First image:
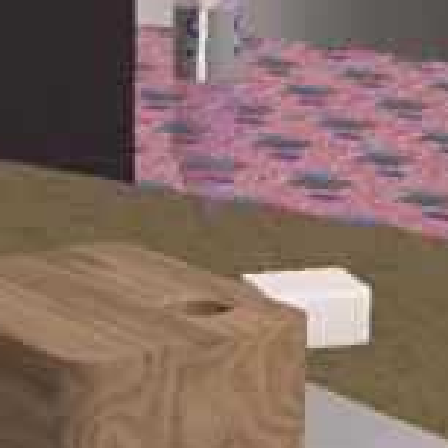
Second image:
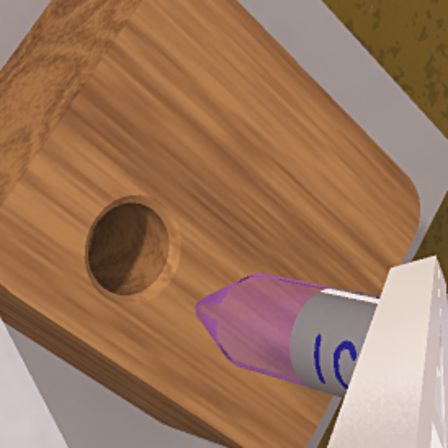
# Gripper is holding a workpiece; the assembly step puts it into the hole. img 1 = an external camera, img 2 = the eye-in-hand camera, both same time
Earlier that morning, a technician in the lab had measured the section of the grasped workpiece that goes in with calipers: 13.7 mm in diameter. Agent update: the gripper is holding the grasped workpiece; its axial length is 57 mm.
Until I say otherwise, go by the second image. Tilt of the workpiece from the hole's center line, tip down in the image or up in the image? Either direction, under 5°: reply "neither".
neither

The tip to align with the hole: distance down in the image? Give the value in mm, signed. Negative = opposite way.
-6.6

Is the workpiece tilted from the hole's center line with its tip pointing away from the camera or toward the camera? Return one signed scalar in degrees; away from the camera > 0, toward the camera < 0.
-0.6

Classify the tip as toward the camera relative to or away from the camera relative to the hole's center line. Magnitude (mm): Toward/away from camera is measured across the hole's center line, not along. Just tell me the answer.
away, 2.8 mm
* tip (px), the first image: (204, 211)
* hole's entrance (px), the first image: (196, 303)
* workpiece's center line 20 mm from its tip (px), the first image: (205, 114)
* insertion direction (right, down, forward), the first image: [0.00, 0.93, 0.37]
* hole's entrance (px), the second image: (134, 250)
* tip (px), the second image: (204, 308)
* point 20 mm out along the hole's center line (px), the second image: (208, 263)
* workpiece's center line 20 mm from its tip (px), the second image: (290, 329)
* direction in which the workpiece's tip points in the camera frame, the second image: [-0.74, -0.06, 0.67]
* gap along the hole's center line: 17.6 mm
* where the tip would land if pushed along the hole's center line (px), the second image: (139, 293)
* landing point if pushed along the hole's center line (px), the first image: (202, 294)
